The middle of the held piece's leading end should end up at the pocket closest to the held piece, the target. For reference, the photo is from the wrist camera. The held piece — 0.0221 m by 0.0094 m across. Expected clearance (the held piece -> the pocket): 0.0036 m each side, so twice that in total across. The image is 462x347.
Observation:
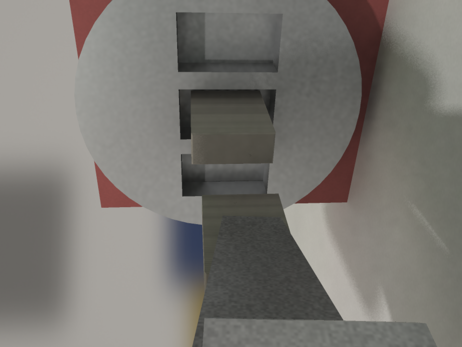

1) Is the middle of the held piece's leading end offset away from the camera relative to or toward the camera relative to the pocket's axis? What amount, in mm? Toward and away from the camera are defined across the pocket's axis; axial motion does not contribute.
toward, 1.2 mm
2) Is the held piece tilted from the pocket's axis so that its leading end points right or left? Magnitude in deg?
0°
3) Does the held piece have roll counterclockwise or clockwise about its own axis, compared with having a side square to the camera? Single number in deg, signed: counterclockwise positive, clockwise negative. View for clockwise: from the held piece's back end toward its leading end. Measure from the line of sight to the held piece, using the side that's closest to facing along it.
-10
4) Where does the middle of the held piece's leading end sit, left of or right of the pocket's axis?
right
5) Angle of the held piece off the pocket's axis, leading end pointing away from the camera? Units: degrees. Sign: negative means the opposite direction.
0
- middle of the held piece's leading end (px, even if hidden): (239, 206)
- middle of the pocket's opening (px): (225, 175)
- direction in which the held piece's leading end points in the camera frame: [-0.08, -0.52, 0.85]
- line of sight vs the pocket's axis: 32°
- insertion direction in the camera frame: [-0.08, -0.52, 0.85]
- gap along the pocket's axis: 20.3 mm
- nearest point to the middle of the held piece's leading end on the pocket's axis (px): (230, 211)
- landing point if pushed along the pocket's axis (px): (233, 170)
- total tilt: 0°
